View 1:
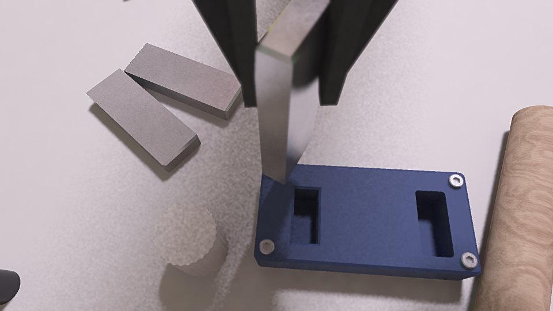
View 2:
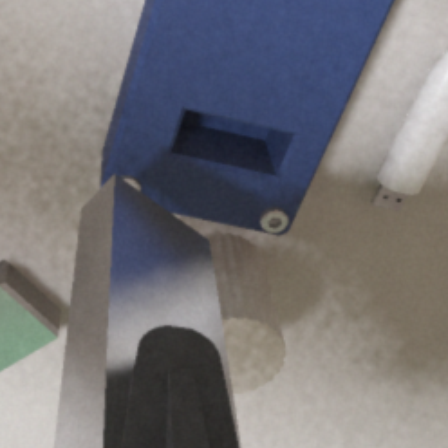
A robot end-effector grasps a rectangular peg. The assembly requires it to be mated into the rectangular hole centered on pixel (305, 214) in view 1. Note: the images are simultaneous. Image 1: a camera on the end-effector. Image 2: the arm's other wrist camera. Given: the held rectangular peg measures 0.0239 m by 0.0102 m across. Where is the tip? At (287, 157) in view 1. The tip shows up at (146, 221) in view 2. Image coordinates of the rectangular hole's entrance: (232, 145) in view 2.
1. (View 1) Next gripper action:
Swing the rectangular peg's back end 2 degrees to the left, pivoting on its tip. Turn it 25 degrees anticlockwise, as seen from its back end. Shift the rectangular peg 9 mm to the right and 18 mm toward the viewer. Then slide it straight in.
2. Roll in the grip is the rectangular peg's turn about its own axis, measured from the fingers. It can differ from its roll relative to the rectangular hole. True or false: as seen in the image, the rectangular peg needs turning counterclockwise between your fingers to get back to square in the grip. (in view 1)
True
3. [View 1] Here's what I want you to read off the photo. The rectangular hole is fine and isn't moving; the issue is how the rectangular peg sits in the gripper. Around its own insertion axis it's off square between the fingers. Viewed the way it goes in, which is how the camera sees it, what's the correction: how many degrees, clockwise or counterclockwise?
31 degrees counterclockwise
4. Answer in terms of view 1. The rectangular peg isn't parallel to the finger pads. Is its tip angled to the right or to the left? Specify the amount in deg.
0 degrees
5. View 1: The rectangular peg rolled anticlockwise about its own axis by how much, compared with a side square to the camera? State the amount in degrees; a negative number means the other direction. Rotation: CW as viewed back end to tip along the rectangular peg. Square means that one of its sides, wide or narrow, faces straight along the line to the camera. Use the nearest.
-25
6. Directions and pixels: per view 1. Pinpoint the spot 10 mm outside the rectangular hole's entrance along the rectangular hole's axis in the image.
(307, 207)
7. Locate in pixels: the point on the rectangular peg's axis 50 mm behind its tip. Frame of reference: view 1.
(293, 78)
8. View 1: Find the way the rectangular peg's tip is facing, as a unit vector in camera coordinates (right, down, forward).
[-0.01, 0.46, 0.89]
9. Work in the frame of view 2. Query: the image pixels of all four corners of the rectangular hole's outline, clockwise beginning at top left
(185, 111), (295, 136), (277, 178), (171, 154)
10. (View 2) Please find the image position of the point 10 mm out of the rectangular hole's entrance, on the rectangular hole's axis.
(238, 170)
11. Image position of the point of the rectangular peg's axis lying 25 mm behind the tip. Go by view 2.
(148, 307)
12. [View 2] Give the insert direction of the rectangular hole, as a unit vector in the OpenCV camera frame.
[-0.04, -0.50, 0.87]
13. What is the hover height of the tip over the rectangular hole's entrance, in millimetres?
21 mm
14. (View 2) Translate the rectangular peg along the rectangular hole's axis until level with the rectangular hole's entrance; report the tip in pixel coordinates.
(144, 163)
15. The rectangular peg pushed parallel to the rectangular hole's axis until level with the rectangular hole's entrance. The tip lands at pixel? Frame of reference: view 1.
(287, 176)
